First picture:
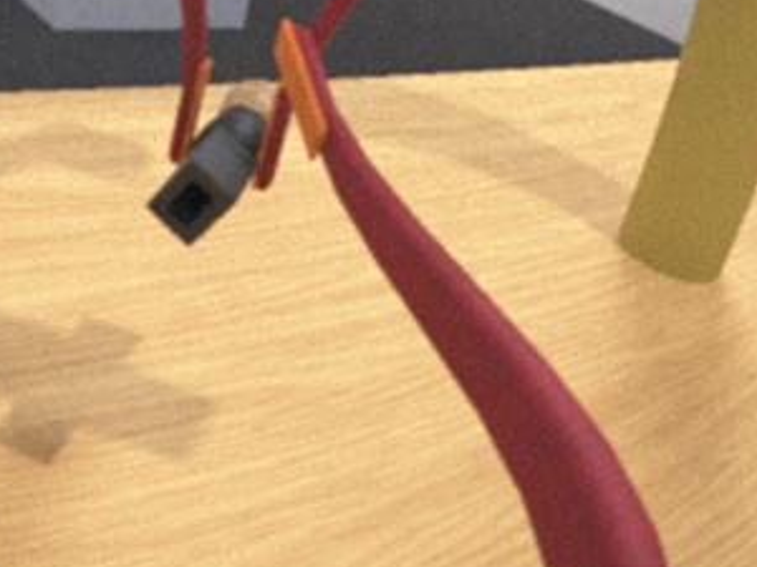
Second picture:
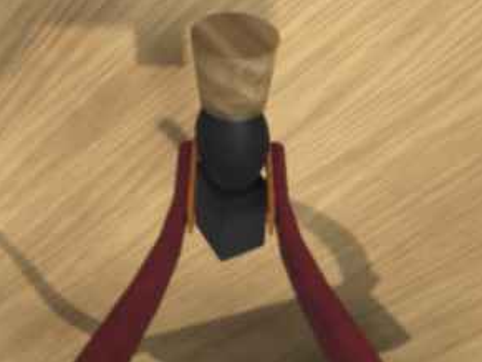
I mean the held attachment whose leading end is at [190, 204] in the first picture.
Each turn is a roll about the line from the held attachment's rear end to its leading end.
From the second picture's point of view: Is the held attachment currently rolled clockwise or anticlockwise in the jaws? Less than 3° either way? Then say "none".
anticlockwise

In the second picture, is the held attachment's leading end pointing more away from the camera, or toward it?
away
